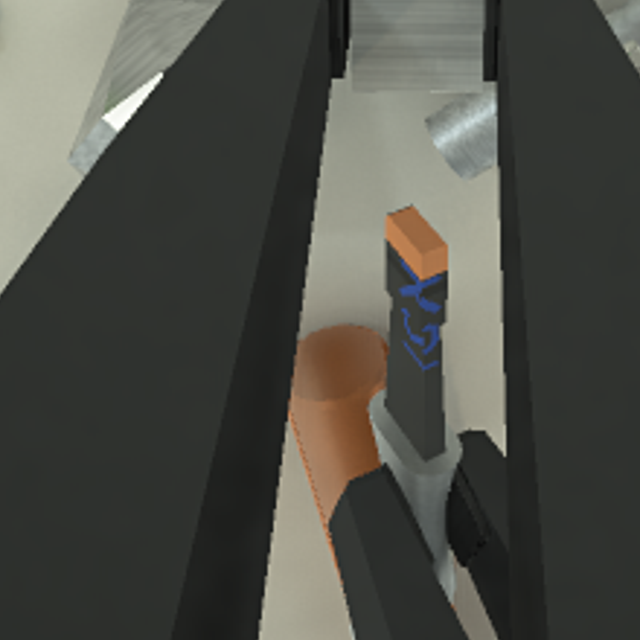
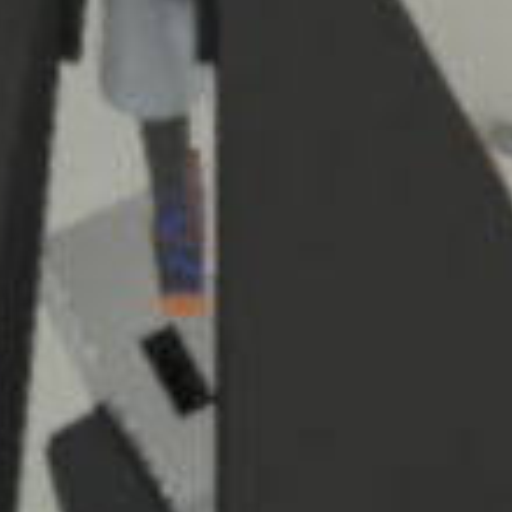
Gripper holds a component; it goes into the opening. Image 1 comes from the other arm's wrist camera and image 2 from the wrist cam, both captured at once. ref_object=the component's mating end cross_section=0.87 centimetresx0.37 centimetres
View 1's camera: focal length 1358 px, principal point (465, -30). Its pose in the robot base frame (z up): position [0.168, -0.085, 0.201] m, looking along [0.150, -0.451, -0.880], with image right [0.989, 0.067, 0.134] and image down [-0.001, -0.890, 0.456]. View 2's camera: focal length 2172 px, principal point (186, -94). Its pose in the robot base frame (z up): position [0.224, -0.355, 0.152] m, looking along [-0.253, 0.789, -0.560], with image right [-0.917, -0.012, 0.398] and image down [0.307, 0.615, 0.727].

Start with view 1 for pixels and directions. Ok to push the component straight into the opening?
No. Swing the component's back end 9° toward the viewer, pivoting on its tip. Twist it 29° anticlockwise, as seen from its back end. Then push it straight in.

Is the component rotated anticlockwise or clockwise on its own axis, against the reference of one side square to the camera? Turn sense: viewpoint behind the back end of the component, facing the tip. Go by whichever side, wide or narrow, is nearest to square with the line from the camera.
Clockwise

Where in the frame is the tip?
(416, 229)

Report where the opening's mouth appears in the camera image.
(420, 48)

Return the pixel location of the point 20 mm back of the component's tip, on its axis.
(415, 347)

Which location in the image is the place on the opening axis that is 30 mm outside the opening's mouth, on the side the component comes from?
(419, 269)

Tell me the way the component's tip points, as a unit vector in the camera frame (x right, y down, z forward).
[0.03, -0.86, -0.51]

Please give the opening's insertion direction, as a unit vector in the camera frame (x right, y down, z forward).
[0.02, -0.93, -0.37]

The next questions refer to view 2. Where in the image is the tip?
(185, 274)

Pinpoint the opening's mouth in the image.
(176, 371)

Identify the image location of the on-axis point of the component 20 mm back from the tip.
(170, 144)

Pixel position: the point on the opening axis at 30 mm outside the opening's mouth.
(180, 246)

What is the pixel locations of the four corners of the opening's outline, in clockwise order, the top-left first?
(136, 340), (173, 321), (218, 401), (179, 421)

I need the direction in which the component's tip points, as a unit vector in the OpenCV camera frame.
[0.06, 0.64, 0.76]

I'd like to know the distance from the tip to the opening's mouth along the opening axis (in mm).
24.0

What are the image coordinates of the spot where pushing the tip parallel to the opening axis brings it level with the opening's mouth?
(182, 371)

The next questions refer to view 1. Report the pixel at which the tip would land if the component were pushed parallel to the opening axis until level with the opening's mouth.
(417, 49)
